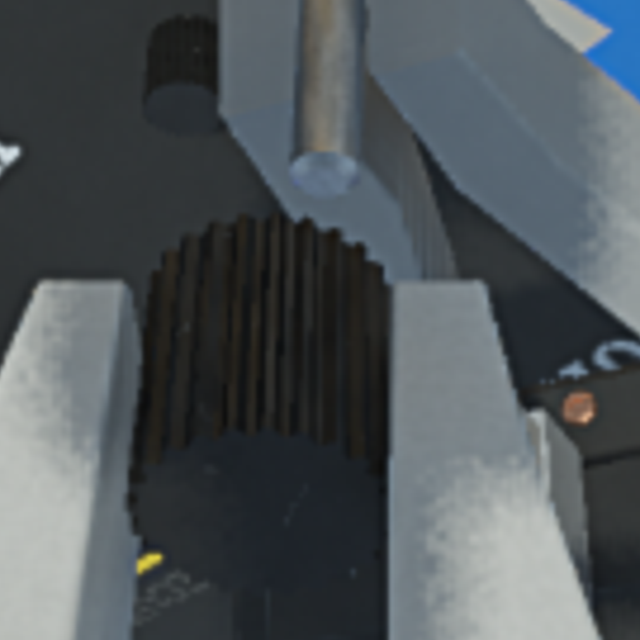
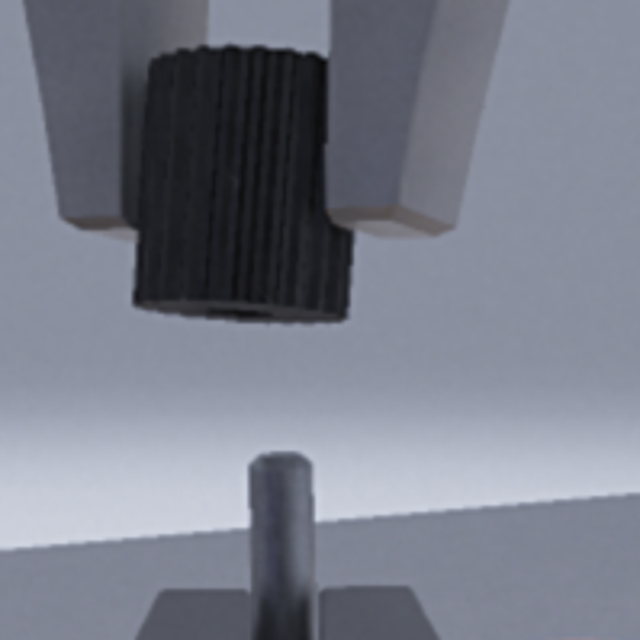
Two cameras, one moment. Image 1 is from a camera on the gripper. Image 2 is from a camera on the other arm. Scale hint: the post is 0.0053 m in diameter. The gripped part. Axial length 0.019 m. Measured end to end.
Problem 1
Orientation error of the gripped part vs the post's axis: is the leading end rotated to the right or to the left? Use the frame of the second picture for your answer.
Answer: Left
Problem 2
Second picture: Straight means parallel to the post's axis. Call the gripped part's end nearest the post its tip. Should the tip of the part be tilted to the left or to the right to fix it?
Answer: The tip should be tilted to the right.
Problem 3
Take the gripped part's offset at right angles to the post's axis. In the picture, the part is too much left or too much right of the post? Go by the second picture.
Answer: Too much left
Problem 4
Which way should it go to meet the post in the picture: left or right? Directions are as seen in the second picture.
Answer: Right
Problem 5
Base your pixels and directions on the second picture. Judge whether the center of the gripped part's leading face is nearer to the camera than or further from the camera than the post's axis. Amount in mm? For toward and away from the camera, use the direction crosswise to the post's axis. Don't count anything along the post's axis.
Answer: 2.0 mm further
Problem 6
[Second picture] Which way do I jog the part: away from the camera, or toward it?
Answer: toward
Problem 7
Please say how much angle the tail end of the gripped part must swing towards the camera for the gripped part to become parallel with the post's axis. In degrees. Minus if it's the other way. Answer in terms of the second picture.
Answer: +9
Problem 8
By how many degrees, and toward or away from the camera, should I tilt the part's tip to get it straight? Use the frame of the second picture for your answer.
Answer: 9 degrees, away from the camera.
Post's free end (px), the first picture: (324, 182)
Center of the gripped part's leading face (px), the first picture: (269, 303)
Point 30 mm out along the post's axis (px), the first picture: (311, 552)
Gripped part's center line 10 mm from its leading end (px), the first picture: (265, 411)
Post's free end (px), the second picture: (280, 454)
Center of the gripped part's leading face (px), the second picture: (239, 313)
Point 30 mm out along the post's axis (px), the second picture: (271, 61)
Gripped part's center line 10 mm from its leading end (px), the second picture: (249, 185)
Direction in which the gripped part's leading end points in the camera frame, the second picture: [-0.07, 1.00, 0.06]
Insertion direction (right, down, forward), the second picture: [0.04, 0.98, 0.21]
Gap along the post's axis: 11.1 mm
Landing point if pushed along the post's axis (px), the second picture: (243, 452)
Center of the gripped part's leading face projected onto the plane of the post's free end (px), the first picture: (277, 176)
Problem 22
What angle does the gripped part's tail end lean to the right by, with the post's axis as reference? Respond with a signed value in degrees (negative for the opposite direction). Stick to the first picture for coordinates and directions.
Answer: +1
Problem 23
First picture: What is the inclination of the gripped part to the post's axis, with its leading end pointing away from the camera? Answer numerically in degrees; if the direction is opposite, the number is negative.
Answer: +11
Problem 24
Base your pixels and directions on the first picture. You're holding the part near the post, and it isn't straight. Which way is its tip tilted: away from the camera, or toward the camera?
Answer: away
